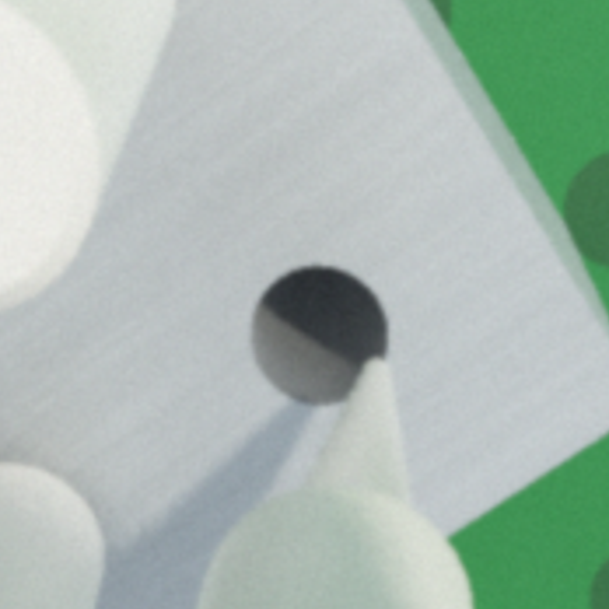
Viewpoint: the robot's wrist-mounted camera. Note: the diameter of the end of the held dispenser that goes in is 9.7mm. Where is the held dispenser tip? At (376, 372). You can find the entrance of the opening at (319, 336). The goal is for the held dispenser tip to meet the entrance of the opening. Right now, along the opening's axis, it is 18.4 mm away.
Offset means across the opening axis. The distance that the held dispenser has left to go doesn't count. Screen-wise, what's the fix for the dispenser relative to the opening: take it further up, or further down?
Take it further down on the screen.
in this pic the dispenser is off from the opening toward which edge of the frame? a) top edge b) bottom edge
a
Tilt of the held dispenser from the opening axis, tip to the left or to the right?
Right
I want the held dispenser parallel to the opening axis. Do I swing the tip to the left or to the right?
Left
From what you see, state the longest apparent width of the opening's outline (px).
142 px
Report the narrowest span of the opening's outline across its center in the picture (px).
137 px
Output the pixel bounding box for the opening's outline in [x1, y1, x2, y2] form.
[250, 265, 389, 405]
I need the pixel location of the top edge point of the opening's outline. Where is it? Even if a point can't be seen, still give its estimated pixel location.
(316, 264)
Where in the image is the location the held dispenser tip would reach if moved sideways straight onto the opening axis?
(320, 403)
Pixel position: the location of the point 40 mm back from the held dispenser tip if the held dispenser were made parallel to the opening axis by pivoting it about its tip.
(395, 571)
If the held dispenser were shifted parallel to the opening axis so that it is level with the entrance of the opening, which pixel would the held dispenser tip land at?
(370, 308)
